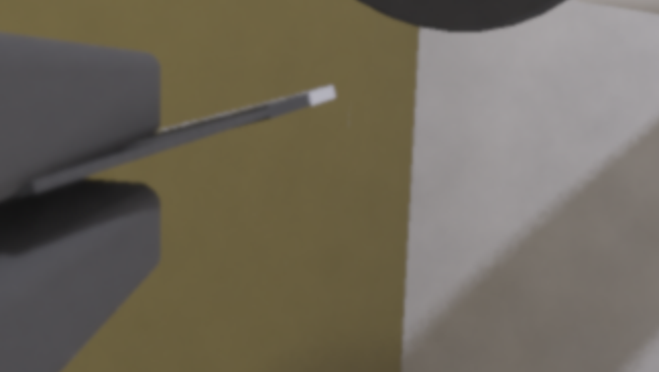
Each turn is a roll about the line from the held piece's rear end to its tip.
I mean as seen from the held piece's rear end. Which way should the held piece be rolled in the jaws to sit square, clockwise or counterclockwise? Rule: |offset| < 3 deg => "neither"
clockwise
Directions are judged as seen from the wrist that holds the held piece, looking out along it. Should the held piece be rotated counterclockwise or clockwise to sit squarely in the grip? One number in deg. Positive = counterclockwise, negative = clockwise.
-15.8
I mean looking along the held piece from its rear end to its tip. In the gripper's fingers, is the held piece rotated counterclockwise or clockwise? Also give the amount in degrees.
15.8 deg counterclockwise
